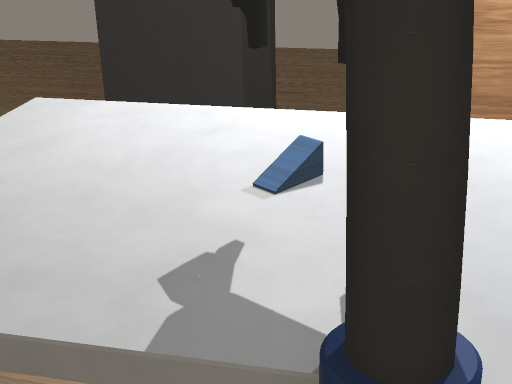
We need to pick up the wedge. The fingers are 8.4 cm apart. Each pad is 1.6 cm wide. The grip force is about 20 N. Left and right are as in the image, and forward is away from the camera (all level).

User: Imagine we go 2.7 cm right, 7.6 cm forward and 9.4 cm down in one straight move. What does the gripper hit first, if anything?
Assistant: Nothing
